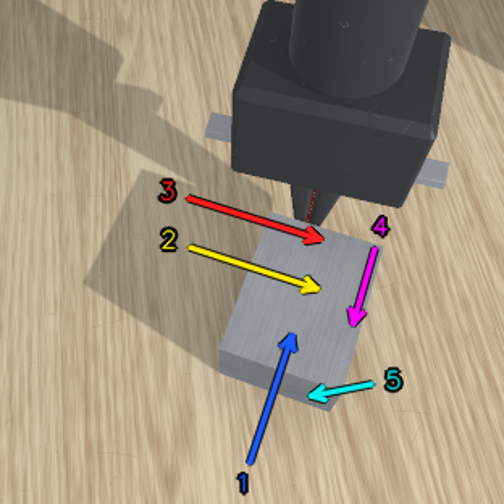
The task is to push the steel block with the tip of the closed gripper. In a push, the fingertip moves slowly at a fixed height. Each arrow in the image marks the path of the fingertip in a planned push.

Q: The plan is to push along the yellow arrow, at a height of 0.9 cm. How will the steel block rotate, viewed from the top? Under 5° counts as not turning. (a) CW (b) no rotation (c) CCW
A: a
